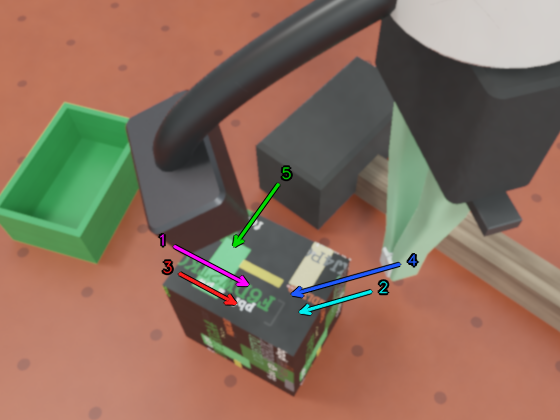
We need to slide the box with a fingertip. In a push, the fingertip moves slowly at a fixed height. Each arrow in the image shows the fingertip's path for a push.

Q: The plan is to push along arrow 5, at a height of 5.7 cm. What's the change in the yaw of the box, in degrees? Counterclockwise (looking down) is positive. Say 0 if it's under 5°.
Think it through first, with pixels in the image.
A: The push goes from (278, 184) to (234, 245).
In the image, it goes mostly down.
The center of mass is at (261, 301). Projected to the push's height, it's at (259, 283).
The push's line passes left of the center of mass.
Pushing down, left of the center of mass, turns it counterclockwise.
Answer: 25
